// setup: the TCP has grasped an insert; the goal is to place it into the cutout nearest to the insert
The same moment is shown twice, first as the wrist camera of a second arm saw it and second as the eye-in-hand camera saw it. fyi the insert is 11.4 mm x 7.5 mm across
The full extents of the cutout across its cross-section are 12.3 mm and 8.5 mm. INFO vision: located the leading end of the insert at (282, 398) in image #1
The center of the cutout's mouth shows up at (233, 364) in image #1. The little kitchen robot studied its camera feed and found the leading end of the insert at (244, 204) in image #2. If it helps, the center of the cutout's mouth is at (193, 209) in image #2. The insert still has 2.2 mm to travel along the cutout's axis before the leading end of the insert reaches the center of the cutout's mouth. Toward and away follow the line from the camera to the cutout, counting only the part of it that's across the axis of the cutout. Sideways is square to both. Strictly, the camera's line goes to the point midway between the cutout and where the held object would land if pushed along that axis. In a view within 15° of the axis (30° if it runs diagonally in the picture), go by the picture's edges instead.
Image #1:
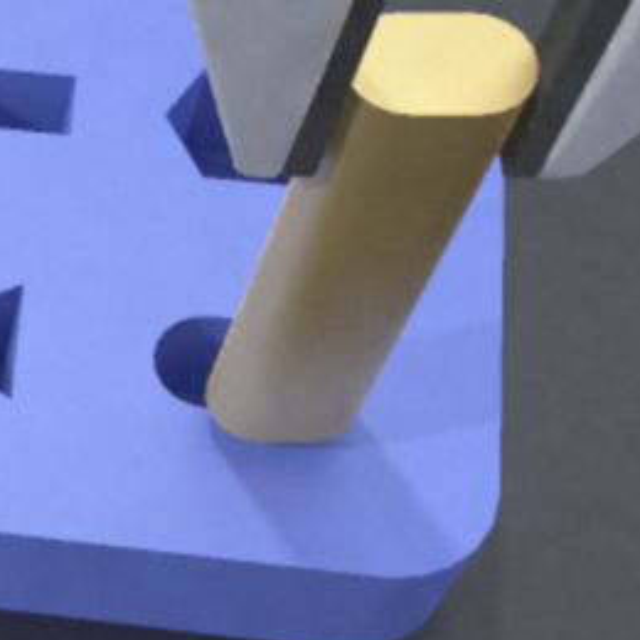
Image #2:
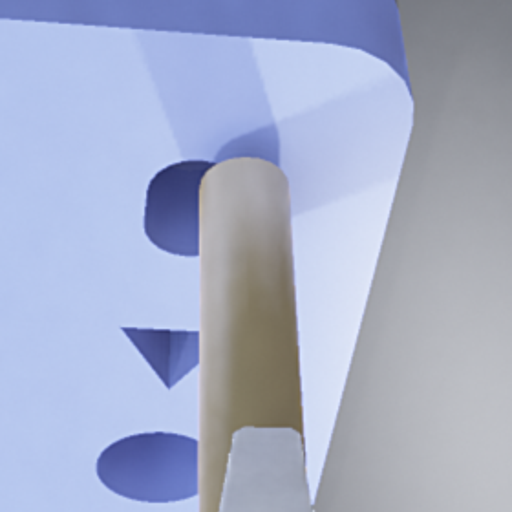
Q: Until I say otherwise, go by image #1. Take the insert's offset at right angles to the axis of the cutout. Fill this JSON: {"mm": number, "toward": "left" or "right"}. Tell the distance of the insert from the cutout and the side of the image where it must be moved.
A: {"mm": 4.4, "toward": "left"}
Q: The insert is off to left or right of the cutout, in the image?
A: Right
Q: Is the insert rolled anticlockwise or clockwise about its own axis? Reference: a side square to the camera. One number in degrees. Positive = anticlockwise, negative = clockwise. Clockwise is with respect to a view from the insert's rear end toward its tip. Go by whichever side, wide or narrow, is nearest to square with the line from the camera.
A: 25
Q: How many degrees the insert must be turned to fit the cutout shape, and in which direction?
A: 7° clockwise
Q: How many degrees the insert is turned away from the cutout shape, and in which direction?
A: 7° counterclockwise
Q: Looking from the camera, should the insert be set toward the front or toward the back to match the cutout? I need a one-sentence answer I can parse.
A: It should be set toward the back.
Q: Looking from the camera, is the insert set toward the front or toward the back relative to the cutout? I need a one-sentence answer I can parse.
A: It is set toward the front.
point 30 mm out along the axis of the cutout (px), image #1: (345, 99)
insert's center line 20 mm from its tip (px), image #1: (360, 232)
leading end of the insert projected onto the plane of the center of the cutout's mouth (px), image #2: (244, 186)
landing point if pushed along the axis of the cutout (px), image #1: (275, 414)
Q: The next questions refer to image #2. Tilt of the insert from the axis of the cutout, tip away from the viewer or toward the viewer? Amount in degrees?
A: 0°
